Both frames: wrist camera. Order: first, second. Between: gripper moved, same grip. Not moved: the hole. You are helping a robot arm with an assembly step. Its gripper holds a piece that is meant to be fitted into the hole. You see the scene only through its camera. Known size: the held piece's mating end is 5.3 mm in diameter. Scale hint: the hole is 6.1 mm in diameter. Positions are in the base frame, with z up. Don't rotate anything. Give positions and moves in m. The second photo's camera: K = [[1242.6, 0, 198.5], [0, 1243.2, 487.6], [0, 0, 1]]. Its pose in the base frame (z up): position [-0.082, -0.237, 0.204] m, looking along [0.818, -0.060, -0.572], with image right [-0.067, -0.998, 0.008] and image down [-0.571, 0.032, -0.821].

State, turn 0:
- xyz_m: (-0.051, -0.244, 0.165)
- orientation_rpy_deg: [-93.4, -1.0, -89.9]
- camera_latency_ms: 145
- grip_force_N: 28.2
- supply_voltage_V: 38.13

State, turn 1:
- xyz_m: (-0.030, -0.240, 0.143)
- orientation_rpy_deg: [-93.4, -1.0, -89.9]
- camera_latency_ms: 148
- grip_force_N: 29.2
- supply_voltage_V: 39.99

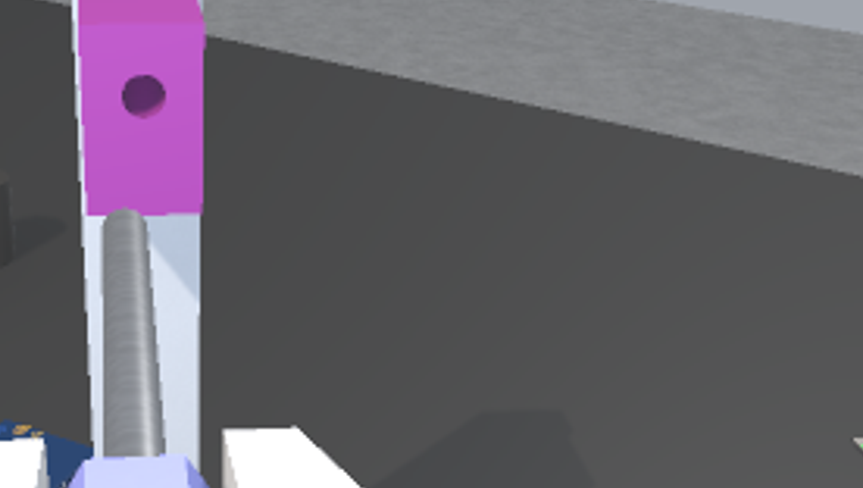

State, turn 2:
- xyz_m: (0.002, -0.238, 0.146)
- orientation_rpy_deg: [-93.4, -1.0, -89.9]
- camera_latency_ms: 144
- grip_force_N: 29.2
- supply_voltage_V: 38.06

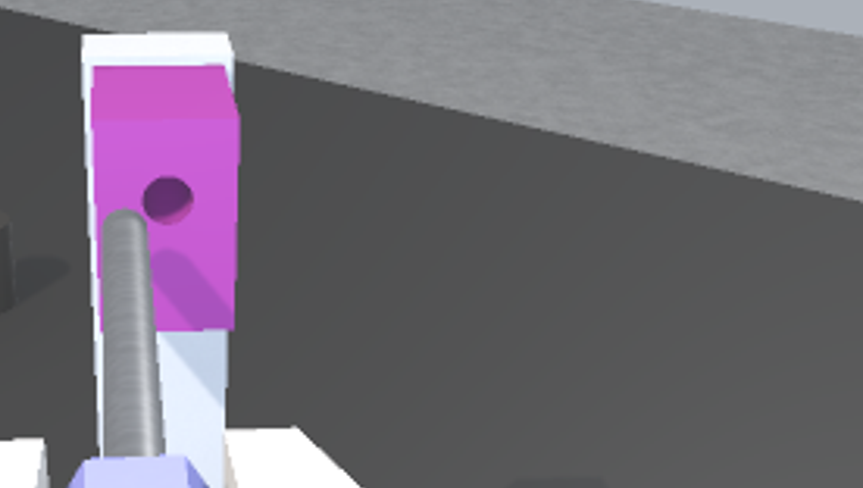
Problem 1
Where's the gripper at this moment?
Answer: (0.002, -0.238, 0.146)
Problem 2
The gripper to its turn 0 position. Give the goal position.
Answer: (-0.051, -0.244, 0.165)
